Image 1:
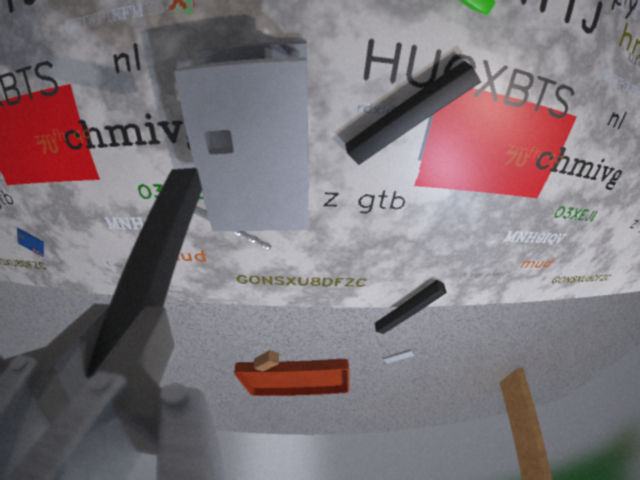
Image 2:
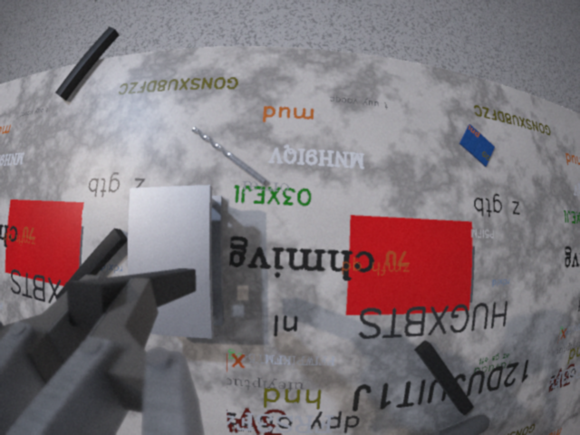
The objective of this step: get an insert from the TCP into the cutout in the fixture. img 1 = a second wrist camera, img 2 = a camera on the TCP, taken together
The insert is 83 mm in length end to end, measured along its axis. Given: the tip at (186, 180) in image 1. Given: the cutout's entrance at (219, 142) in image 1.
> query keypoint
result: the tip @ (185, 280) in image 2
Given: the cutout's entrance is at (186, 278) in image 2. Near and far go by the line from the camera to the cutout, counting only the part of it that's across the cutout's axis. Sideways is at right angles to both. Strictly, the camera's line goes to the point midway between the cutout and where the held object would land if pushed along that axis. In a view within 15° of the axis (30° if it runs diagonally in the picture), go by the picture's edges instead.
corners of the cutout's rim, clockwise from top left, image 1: (204, 131), (230, 129), (234, 153), (208, 154)
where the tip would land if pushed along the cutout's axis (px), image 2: (199, 276)
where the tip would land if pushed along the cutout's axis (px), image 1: (202, 146)
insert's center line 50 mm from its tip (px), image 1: (145, 282)
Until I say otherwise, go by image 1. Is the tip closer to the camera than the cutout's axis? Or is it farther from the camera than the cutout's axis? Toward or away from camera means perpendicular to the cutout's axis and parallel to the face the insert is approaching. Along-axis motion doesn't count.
farther
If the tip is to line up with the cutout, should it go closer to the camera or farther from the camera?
closer
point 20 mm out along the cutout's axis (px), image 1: (208, 166)
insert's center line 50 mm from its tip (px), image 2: (140, 292)
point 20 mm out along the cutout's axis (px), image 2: (174, 281)
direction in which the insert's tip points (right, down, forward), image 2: [-0.02, 0.12, 0.99]
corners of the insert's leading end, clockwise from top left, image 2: (174, 268), (195, 269), (196, 292), (174, 291)
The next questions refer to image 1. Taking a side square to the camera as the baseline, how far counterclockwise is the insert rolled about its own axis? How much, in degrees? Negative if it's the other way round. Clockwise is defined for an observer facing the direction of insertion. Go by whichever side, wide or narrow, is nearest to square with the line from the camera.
34
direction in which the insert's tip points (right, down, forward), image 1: [-0.03, -0.71, 0.70]
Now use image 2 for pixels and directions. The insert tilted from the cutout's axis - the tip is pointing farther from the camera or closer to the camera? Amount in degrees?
0°
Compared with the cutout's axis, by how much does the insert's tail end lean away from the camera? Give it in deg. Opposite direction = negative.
0
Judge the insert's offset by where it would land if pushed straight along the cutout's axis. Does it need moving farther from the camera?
Yes.
